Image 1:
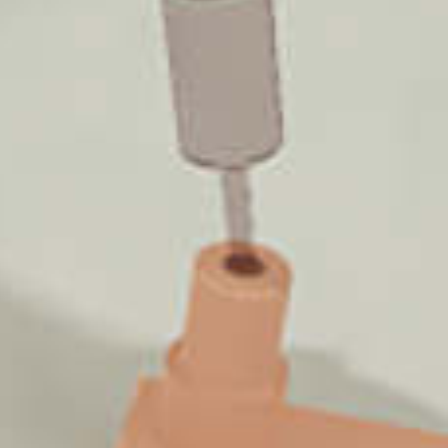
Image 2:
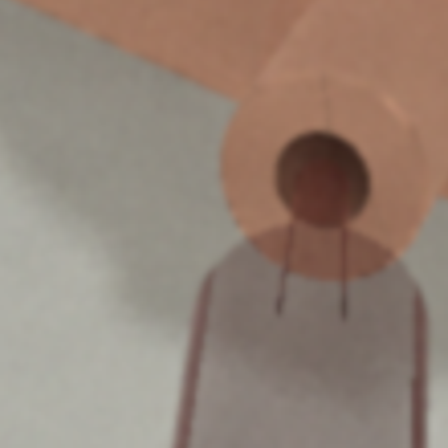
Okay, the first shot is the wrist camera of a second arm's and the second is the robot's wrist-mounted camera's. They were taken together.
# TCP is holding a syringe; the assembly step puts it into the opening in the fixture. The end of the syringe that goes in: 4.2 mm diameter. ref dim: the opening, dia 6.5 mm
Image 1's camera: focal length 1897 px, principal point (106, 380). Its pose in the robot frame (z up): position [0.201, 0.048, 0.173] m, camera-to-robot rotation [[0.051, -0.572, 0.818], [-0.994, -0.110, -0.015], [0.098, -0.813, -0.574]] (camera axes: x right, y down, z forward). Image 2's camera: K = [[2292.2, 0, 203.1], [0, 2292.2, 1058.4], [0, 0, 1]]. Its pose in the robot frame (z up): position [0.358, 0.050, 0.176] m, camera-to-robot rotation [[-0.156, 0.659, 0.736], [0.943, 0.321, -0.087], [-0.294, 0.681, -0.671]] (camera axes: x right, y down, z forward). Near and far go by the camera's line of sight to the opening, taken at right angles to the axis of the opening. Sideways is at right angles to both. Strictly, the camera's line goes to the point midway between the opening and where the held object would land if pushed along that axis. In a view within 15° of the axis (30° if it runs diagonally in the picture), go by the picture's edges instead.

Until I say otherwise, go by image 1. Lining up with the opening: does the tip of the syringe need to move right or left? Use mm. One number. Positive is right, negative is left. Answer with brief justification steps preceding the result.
Tip at (243, 262), opening at (243, 265)
Gap along the axis ≈ 0.5 mm
Pushed straight in, it lands at (242, 265)
Its miss has a component of 0.8 px left
Scale that way ≈ 7.17 px/mm
Offset = 0.8 / 7.17 = 0.1 mm
Answer: 0.1

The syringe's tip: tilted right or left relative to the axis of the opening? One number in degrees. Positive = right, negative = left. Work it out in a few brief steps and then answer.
Tip at (243, 262)
30 mm back along its center line: (223, 65)
If it were straight, that would be at (275, 65)
The difference has a component of 51.4 px left
At about 7.67 px/mm, that's 51.4 / 7.67 = 6.7 mm
Its back end leans asin(6.7 / 30) = 13° that way, so its tip points right
Answer: 13

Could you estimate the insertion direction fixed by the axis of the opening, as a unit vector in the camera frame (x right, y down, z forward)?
[-0.10, 0.81, 0.57]

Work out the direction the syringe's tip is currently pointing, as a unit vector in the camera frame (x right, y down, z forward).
[0.13, 0.82, 0.56]

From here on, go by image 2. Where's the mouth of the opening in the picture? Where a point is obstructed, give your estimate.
(322, 180)

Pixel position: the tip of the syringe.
(322, 183)

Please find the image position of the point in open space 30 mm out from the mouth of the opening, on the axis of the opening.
(183, 408)

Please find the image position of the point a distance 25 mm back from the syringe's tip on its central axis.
(304, 393)

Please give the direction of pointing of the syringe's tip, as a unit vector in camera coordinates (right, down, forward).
[0.07, -0.74, 0.67]

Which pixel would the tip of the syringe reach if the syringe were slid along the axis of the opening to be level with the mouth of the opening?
(324, 180)
